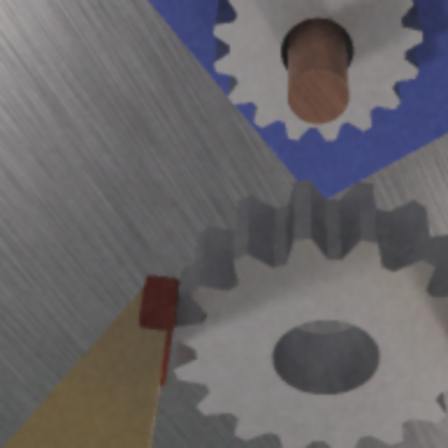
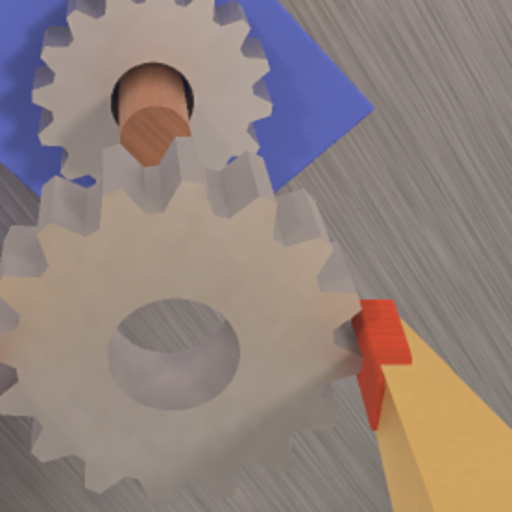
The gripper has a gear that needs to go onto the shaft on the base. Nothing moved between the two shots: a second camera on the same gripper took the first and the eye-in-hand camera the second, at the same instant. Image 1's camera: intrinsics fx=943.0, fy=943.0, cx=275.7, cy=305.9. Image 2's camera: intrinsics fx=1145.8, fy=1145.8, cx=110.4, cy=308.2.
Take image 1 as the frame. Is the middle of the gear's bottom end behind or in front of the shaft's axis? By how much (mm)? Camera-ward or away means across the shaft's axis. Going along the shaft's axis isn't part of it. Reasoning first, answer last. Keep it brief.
Image 1: leading end at (324, 297), shaft at (318, 97)
Image 2: leading end at (168, 301), shaft at (155, 140)
Let g be the gap along the axis, d the offset away from image 1's camera, and s the offset to the right in image 1
s ≈ 0.1 mm
In image 1 it looks 33.9 mm out along the axis: 0.51 g + 0.86 d = 33.9
In image 2 it looks 22.8 mm out along the axis: 0.37 g - 0.92 d + 0.11 s = 22.8
Solving: g = 64.5 mm, d = 1.2 mm
Answer: 1.2 mm behind
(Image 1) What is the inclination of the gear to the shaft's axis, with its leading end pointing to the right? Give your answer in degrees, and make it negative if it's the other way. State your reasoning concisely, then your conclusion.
Leading end at (324, 297)
10 mm back along its center line: (325, 338)
If it were straight, that would be at (325, 338)
The difference has a component of 0.2 px to the left
At about 6.06 px/mm, that's 0.2 / 6.06 = 0.0 mm
Its back end leans asin(0.0 / 10) = 0° that way
Answer: 0
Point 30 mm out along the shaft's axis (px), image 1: (320, 175)
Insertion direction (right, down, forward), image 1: [0.02, -0.68, 0.73]
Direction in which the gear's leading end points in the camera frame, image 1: [0.02, -0.68, 0.73]
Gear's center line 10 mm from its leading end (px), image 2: (172, 337)
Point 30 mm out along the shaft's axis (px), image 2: (161, 206)
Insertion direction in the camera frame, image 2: [0.00, -0.50, 0.87]
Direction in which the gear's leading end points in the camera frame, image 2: [0.00, -0.50, 0.87]
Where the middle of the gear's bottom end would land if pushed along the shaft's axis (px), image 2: (153, 133)
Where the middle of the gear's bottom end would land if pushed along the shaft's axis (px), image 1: (318, 102)
